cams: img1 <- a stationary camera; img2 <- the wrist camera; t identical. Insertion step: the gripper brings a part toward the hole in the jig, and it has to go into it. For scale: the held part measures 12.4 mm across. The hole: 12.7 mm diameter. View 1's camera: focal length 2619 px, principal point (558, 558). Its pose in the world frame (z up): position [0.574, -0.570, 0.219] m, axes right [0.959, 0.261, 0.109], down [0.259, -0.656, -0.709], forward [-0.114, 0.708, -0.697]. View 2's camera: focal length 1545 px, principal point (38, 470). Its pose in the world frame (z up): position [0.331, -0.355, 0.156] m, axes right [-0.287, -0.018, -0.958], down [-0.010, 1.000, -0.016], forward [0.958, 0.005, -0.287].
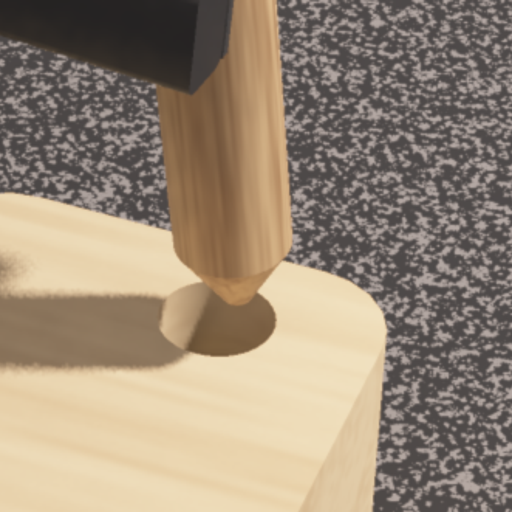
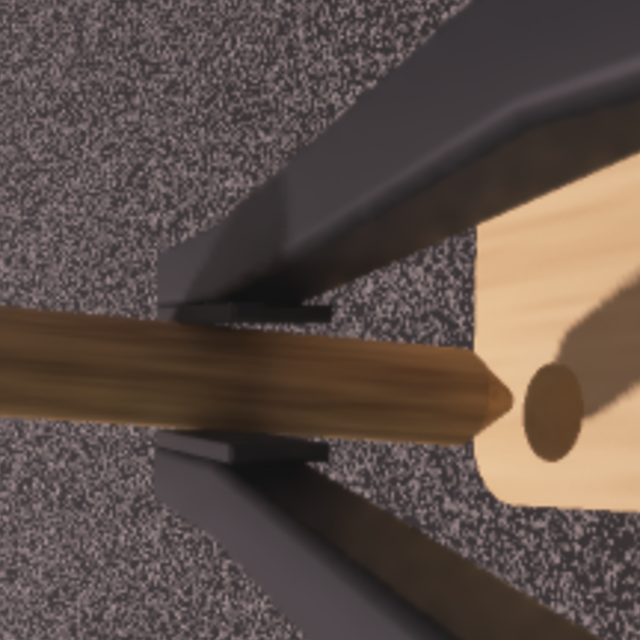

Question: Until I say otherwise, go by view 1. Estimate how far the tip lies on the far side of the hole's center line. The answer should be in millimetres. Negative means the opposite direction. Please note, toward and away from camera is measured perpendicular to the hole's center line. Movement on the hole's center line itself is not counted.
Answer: -2.2

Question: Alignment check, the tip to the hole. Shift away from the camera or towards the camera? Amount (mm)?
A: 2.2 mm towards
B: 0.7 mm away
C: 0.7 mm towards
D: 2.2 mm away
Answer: D

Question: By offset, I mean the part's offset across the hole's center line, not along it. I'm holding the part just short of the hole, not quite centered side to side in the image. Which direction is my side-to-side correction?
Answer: Leftward.

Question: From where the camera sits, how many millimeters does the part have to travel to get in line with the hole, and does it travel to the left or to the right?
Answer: 2.1 mm, to the left

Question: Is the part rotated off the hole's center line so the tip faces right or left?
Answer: right

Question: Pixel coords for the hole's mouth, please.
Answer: (217, 318)

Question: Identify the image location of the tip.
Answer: (237, 296)

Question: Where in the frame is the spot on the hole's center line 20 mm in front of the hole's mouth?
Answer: (220, 166)

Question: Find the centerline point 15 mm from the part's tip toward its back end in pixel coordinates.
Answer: (227, 181)

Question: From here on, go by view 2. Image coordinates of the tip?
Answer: (506, 401)

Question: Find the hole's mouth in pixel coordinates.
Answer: (552, 411)

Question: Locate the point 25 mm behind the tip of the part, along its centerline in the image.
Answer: (338, 387)

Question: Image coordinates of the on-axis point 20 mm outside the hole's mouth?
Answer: (411, 407)

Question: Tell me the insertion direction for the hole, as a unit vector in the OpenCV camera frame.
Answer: [0.96, 0.02, 0.29]

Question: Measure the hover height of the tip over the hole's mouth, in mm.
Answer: 4.9

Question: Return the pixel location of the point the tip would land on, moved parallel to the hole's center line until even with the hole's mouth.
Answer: (539, 402)

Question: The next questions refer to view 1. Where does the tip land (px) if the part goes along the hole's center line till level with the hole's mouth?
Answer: (236, 332)

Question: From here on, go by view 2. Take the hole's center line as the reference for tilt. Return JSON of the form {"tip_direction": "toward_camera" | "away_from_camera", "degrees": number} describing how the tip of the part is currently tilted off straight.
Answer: {"tip_direction": "away_from_camera", "degrees": 5}
